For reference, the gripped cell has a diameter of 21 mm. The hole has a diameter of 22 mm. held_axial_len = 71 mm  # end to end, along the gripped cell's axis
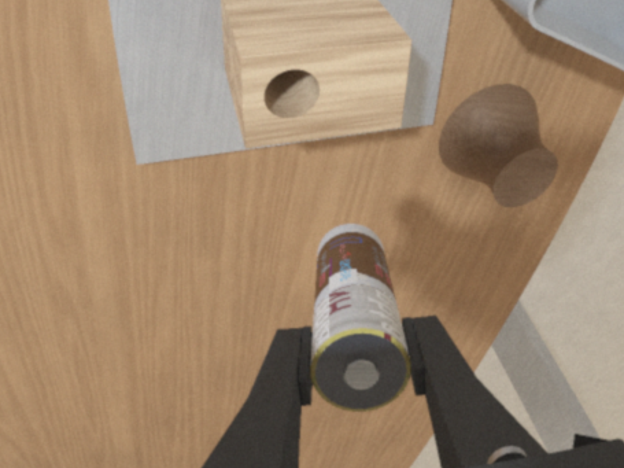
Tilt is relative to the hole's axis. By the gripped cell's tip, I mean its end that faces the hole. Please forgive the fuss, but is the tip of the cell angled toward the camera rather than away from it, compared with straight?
No

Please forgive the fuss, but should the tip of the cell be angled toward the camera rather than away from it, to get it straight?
Yes

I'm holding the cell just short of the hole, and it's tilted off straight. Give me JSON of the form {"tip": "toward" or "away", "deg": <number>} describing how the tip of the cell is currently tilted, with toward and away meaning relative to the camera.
{"tip": "away", "deg": 31}

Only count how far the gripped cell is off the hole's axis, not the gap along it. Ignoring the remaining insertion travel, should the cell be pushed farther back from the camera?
No.

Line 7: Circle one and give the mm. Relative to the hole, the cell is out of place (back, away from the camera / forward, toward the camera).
Back, away from the camera, 17 mm

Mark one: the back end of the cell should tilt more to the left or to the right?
right
